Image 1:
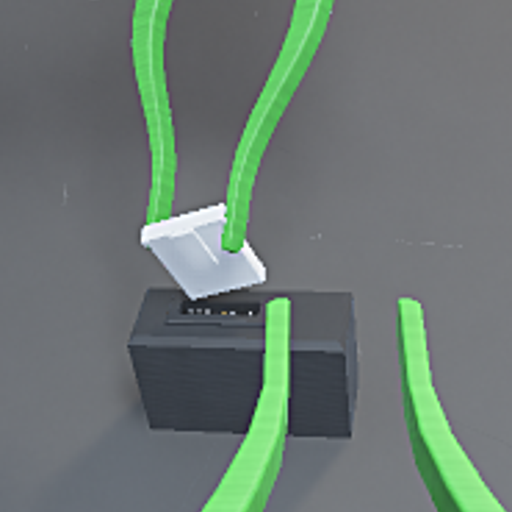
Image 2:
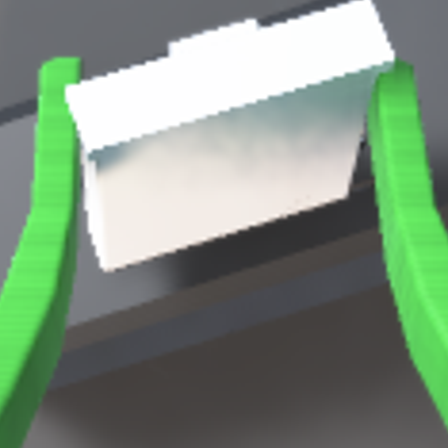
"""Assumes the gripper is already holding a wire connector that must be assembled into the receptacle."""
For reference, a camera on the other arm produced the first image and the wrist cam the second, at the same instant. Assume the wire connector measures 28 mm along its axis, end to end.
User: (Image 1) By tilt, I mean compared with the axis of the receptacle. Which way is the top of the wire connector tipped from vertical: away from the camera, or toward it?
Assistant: toward
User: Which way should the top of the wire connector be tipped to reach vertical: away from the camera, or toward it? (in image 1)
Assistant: away
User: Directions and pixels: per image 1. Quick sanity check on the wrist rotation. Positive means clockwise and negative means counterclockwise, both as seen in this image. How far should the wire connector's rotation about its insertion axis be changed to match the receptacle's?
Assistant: 3°
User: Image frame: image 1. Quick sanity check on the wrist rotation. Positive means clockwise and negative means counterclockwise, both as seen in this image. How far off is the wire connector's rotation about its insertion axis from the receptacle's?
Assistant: -3°
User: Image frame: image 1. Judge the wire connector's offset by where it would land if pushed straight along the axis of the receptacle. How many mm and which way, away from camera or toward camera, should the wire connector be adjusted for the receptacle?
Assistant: 4 mm toward the camera.
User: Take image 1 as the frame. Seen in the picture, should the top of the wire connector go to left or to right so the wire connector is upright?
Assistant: right
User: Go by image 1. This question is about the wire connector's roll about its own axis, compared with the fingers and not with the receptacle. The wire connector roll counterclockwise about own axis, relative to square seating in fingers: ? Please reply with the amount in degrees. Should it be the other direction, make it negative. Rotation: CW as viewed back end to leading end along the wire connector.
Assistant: 18
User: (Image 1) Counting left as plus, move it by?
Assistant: 4 mm
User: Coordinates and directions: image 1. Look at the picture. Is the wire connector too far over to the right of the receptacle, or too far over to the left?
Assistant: right
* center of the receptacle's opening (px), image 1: [219, 308]
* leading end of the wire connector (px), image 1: [227, 284]
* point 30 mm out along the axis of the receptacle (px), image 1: [204, 224]
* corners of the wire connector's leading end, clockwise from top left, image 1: [193, 286], [265, 268], [264, 282], [191, 300]
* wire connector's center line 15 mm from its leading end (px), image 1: [204, 252]
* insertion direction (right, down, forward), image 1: [0.08, 0.72, 0.69]
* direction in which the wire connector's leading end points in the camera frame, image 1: [0.39, 0.54, 0.74]
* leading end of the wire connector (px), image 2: [218, 210]
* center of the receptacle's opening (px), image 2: [237, 160]
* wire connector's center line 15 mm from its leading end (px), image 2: [224, 142]
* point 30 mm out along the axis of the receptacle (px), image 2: [166, 113]
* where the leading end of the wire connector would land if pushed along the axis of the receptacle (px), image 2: [228, 214]
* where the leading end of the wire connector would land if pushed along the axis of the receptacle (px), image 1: [230, 297]
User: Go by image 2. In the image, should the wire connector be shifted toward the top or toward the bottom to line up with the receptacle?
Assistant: Toward the top
